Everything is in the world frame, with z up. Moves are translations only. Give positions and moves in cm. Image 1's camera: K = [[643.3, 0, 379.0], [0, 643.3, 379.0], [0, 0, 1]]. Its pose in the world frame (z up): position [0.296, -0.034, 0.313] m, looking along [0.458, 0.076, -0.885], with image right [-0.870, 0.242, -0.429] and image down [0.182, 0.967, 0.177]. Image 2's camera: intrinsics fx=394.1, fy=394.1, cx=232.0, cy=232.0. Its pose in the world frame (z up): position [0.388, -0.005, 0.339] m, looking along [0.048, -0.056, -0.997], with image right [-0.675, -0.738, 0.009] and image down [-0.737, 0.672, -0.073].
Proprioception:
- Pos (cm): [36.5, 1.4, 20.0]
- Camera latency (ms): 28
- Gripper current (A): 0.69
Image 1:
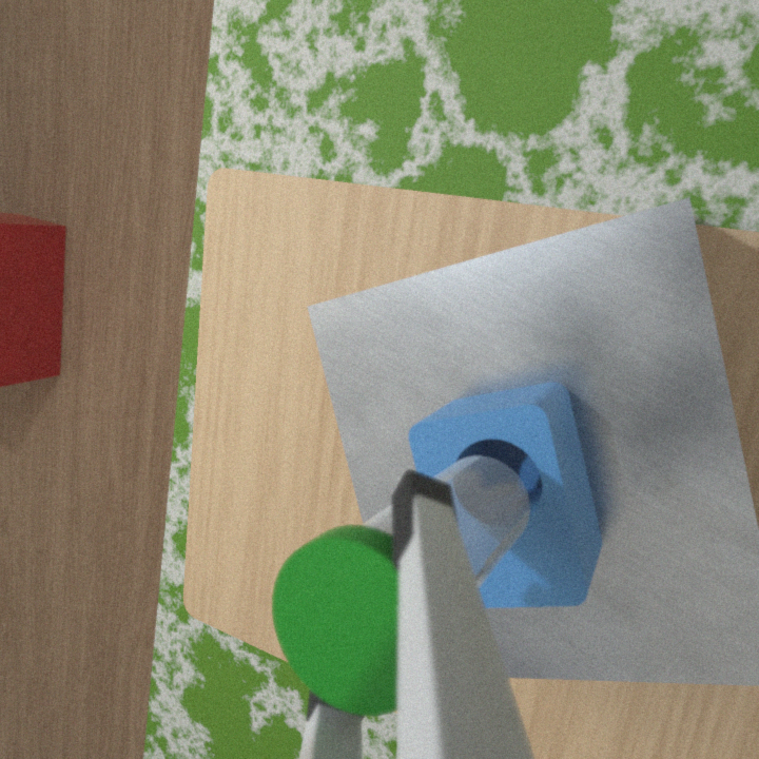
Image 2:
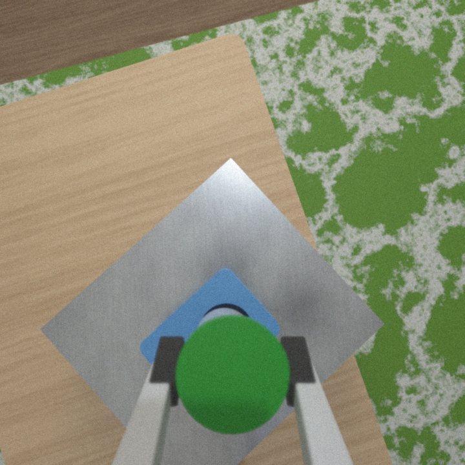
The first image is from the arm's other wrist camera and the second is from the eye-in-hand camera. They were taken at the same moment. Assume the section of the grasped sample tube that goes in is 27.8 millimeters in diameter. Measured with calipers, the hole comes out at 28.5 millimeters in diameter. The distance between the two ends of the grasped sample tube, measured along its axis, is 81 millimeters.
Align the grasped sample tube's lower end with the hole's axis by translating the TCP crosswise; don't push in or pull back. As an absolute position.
[36.5, 1.3, 20.0]
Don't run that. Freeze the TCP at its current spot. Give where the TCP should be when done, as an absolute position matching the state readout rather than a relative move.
[36.5, 1.4, 20.0]
